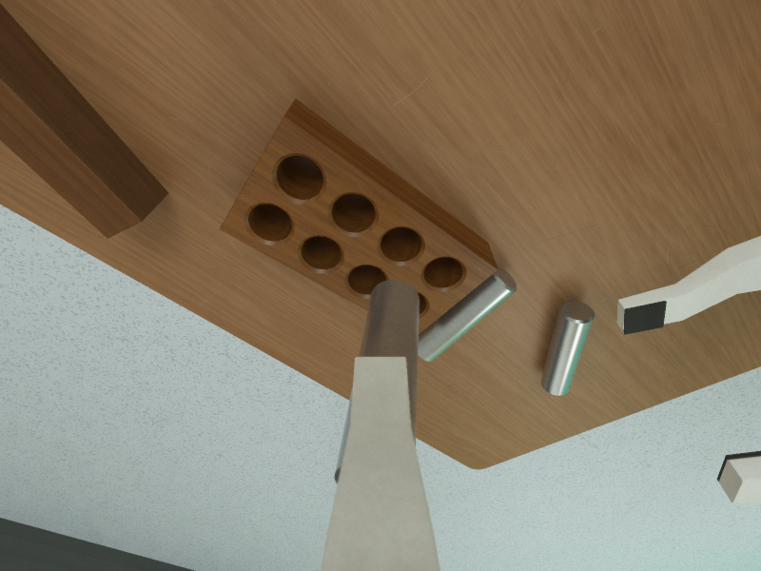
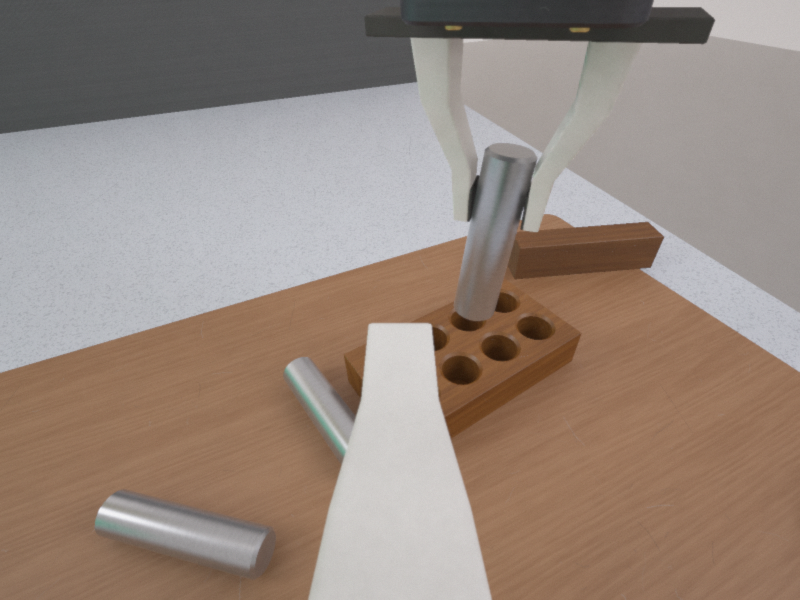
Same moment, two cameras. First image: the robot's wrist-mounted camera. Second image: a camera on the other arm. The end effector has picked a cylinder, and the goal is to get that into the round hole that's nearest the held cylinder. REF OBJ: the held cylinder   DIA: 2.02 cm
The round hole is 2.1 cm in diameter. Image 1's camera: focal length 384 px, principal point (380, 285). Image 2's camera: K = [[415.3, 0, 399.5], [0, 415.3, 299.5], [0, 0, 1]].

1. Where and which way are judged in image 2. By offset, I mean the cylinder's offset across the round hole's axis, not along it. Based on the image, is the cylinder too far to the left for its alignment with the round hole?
No
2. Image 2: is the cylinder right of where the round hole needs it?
yes
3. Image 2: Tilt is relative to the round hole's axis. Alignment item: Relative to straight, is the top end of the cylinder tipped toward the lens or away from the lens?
The top end is tipped 4.0° away from the lens.
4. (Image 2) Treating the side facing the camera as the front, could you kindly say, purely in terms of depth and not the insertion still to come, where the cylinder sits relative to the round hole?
Behind it
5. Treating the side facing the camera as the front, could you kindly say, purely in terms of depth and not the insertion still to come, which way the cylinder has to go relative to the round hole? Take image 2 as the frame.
Toward the front
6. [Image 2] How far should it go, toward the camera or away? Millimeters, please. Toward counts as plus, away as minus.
+3.2 mm
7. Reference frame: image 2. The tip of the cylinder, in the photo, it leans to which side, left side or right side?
left
